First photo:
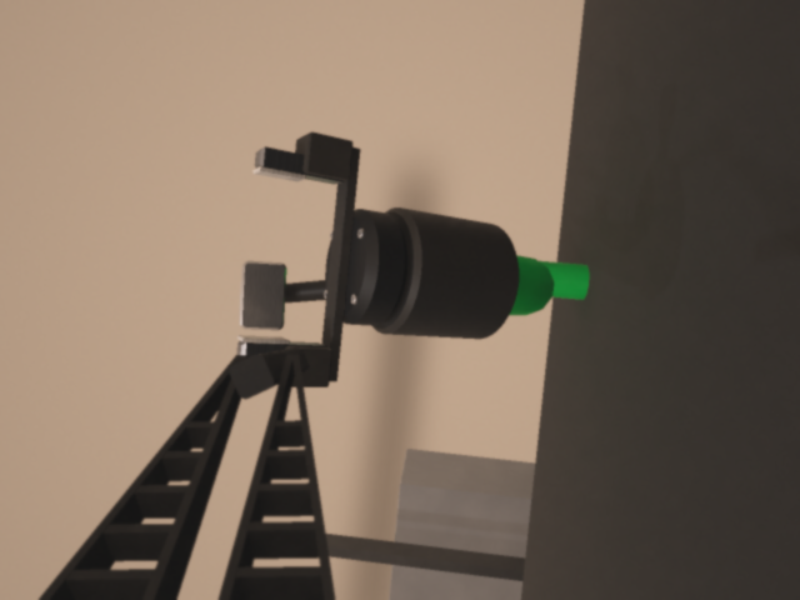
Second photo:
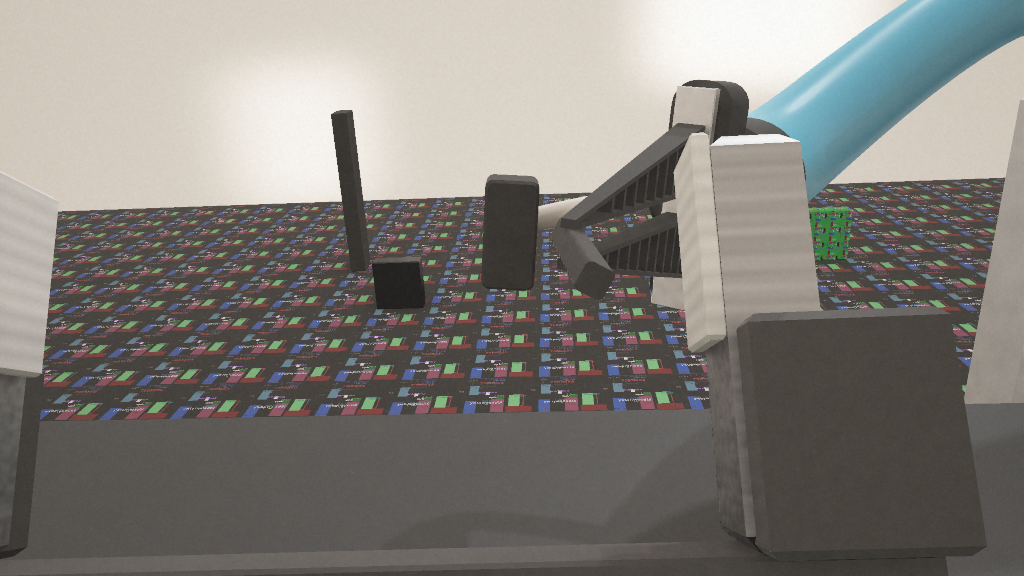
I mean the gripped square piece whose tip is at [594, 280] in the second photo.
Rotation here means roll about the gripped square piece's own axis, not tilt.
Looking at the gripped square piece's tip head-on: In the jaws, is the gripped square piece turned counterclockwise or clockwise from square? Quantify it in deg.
24° clockwise

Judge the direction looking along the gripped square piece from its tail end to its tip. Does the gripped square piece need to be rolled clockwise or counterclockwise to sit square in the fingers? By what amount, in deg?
24° clockwise

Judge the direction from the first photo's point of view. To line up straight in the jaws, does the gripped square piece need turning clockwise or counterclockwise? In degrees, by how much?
24° clockwise
